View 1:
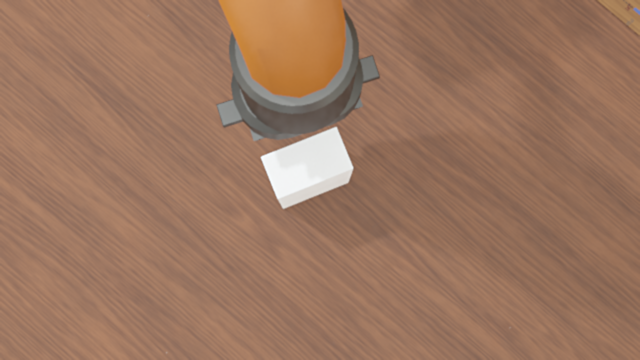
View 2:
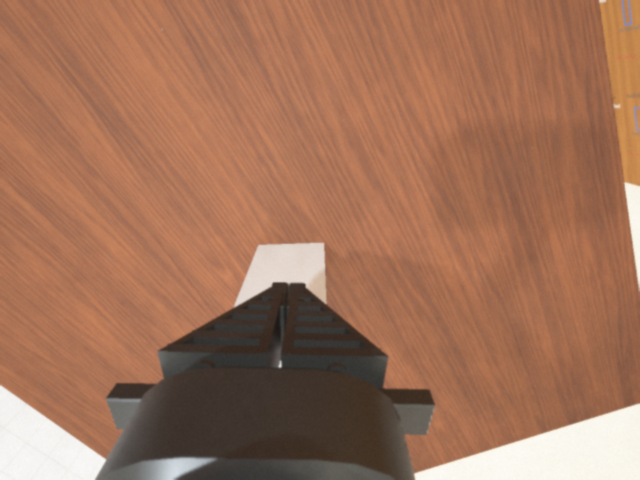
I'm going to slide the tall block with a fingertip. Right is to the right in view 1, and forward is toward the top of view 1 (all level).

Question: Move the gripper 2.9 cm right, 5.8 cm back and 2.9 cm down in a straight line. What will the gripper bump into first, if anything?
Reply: The tall block
